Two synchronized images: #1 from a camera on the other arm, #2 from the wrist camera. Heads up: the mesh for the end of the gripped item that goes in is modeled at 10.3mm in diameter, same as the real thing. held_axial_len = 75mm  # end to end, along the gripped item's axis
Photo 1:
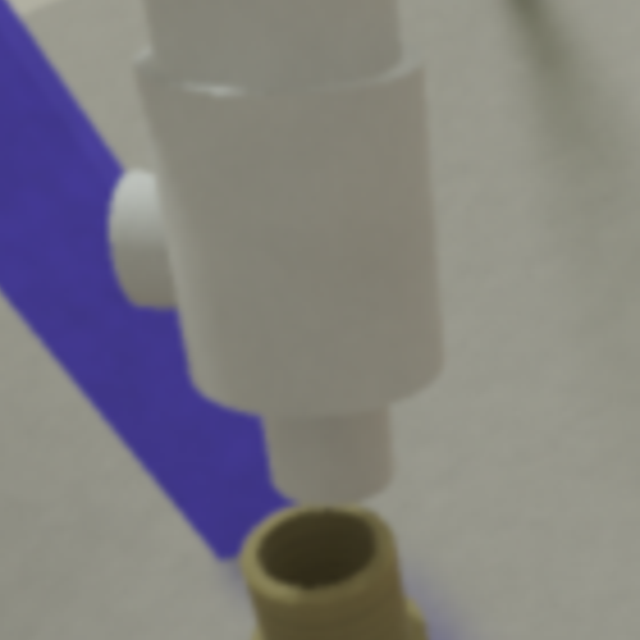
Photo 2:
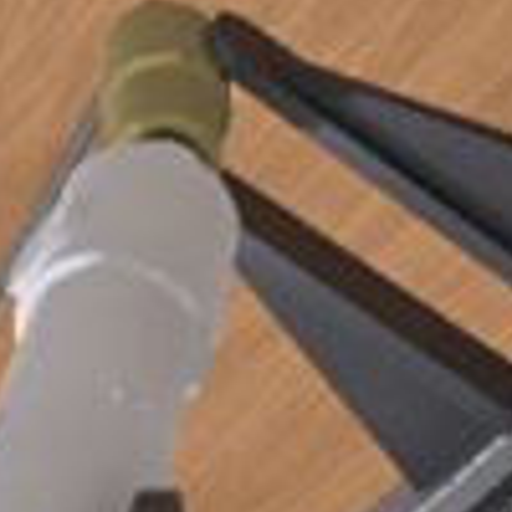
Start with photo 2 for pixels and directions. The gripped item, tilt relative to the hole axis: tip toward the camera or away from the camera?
Away
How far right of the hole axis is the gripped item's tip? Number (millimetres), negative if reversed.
-0.3
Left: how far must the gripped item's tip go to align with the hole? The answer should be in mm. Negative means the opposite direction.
-0.3
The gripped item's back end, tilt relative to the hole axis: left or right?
Left
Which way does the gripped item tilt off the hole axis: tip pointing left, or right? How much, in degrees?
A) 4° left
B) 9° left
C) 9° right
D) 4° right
C
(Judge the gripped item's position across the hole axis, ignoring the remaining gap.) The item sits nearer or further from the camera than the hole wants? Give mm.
Nearer, 2.9 mm.
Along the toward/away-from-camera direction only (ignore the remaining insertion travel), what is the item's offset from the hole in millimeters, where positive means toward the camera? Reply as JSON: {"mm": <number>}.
{"mm": 2.9}
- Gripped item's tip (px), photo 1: [335, 477]
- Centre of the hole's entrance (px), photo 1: [317, 547]
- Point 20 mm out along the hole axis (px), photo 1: [272, 354]
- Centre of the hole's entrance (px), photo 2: [166, 166]
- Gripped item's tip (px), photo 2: [164, 178]
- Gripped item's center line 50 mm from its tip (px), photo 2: [82, 439]
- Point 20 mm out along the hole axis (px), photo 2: [167, 270]
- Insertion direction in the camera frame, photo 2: [-0.10, -0.75, 0.65]
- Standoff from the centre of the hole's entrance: 6.4 mm
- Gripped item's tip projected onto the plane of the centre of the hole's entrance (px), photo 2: [164, 145]
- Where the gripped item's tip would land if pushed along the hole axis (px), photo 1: [347, 534]
